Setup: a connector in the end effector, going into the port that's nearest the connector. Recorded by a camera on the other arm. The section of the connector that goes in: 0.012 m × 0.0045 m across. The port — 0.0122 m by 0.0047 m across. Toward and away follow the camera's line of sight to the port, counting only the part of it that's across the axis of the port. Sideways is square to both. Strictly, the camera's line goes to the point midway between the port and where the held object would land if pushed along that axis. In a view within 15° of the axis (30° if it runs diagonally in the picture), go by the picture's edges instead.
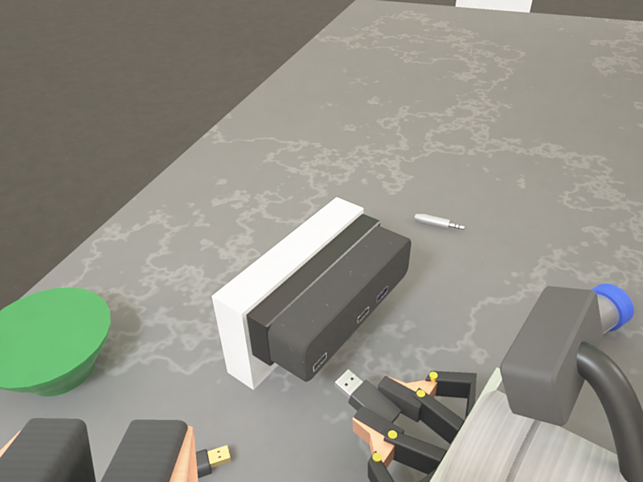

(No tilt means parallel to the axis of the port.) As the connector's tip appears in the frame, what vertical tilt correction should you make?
Tip tilted down

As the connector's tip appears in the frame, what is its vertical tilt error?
Tip tilted up

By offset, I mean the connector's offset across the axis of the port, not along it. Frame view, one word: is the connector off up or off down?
down

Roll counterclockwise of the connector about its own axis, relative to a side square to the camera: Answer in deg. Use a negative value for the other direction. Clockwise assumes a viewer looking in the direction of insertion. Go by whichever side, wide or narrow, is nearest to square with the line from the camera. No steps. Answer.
-28

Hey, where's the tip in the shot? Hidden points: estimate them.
(341, 377)

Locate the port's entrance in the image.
(319, 362)

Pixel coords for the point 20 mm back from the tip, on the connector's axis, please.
(367, 400)

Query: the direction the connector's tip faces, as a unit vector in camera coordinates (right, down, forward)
[-0.73, -0.55, 0.40]

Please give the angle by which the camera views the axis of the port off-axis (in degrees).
68

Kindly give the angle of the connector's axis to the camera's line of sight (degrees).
77

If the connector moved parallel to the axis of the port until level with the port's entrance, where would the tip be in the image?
(318, 363)

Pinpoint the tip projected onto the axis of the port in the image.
(342, 375)
